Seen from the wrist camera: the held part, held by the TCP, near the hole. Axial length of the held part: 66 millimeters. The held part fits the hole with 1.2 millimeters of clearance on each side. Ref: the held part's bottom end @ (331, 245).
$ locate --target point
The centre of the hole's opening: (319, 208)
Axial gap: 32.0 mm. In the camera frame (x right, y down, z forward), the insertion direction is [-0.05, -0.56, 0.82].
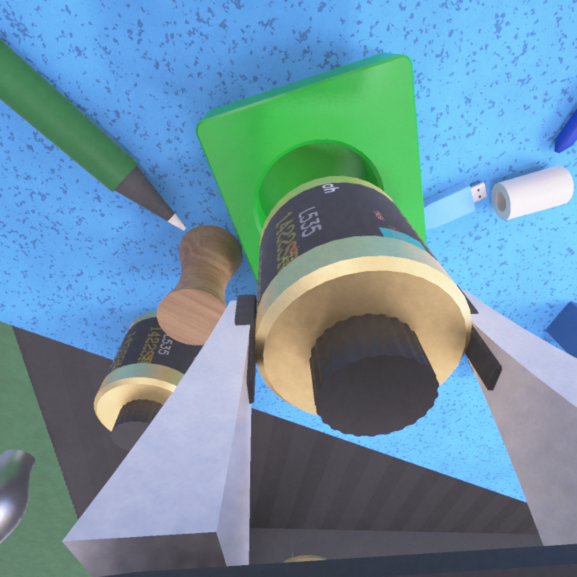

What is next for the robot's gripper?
It's lined up and straight, so push it straight in.
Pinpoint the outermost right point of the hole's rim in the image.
(380, 188)
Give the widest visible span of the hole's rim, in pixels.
126 px
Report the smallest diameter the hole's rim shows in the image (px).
116 px
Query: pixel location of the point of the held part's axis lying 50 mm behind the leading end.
(360, 344)
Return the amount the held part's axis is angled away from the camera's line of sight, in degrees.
29 deg
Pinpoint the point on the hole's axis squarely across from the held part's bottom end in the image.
(329, 244)
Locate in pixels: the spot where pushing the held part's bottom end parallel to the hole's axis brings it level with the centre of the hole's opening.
(320, 210)
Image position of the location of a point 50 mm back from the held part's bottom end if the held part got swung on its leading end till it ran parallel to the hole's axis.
(361, 344)
